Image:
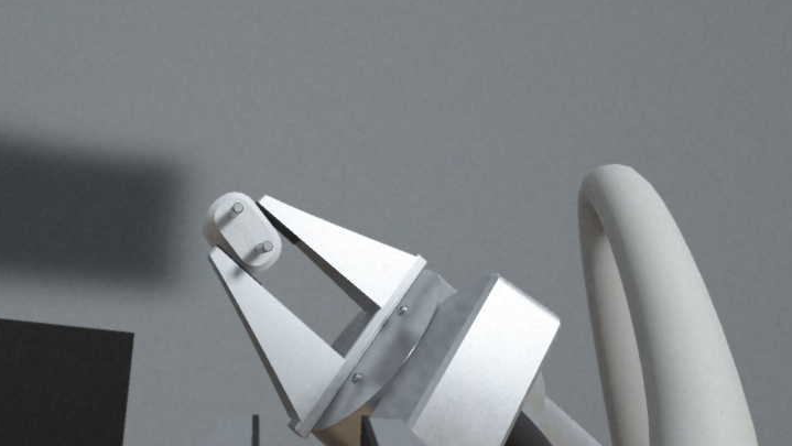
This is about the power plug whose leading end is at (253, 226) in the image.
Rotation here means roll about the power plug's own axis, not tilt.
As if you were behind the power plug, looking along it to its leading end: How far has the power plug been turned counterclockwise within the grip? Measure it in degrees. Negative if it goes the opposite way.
9
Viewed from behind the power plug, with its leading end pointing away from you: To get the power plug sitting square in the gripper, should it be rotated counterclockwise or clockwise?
clockwise
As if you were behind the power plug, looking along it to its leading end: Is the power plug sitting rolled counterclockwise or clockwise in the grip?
counterclockwise
